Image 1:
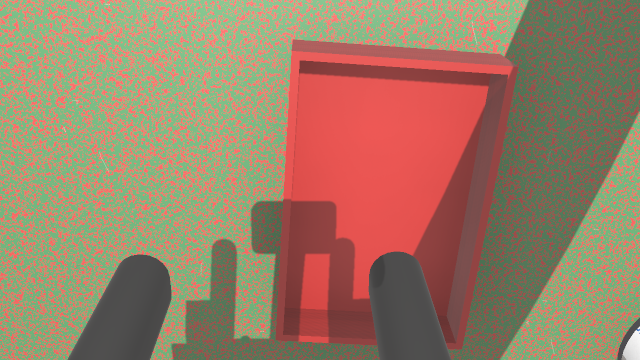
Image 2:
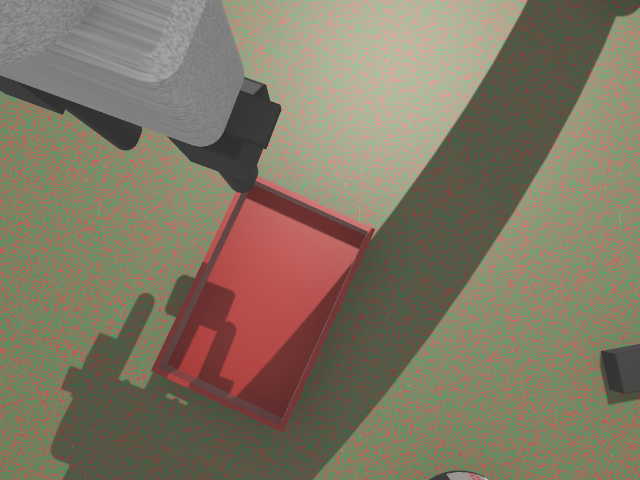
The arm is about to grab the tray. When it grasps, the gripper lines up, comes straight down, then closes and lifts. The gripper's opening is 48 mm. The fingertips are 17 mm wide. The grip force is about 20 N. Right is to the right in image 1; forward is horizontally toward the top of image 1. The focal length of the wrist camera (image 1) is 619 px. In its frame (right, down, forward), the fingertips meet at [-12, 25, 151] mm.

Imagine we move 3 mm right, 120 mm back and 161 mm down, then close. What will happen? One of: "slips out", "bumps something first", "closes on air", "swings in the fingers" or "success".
success
